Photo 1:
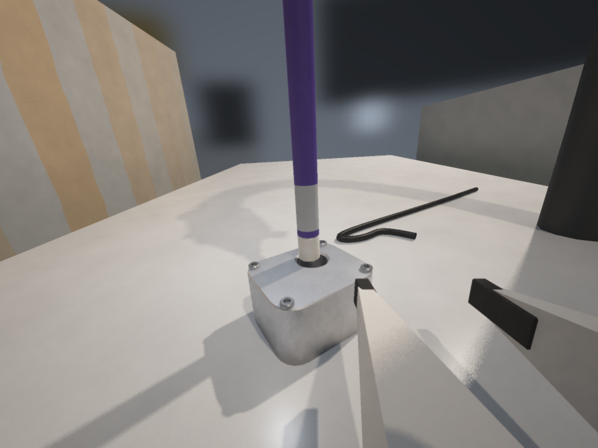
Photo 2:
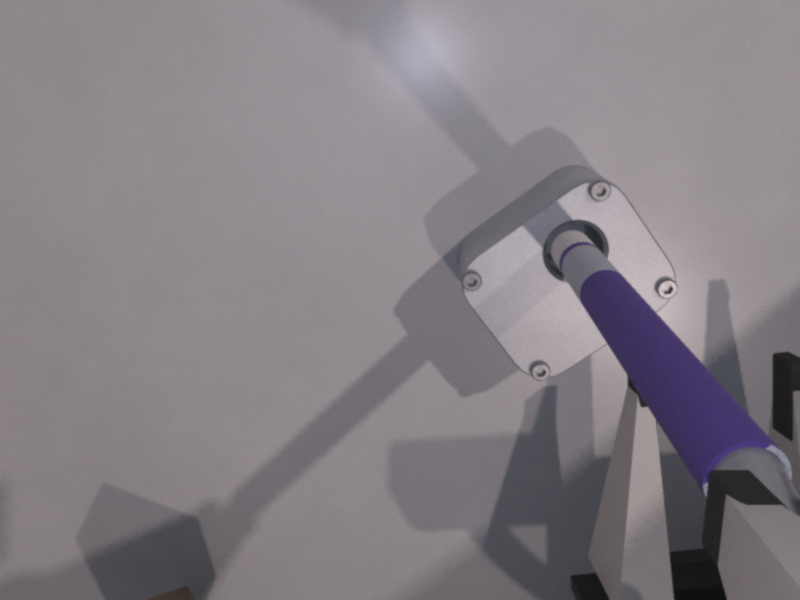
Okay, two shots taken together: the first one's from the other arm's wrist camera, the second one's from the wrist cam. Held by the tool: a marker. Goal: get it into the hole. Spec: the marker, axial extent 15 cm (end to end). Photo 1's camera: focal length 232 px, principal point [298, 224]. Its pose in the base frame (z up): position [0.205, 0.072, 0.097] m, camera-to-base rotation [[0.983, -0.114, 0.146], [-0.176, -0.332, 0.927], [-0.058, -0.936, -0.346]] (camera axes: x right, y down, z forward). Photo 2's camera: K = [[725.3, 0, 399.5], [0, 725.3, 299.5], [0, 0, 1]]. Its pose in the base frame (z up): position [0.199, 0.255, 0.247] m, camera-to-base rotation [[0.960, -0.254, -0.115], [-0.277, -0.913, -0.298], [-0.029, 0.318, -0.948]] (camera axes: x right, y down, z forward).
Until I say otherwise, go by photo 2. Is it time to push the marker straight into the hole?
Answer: Yes. It's lined up and straight, so push it straight in.
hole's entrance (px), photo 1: [312, 258]
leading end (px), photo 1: [309, 257]
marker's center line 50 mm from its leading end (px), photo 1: [305, 169]
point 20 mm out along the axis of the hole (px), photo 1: [310, 226]
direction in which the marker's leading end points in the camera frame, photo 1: [0.06, 0.93, 0.35]
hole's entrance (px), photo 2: [575, 251]
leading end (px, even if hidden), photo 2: [570, 248]
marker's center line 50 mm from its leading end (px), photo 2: [611, 302]
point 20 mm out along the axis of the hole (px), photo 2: [590, 270]
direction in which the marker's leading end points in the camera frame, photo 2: [0.03, -0.32, 0.95]
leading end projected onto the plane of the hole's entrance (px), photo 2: [570, 248]
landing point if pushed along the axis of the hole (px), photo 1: [309, 257]
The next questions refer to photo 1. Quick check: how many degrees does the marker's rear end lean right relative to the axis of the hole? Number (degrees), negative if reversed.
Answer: 0
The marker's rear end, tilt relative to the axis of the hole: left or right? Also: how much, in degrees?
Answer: 0 degrees
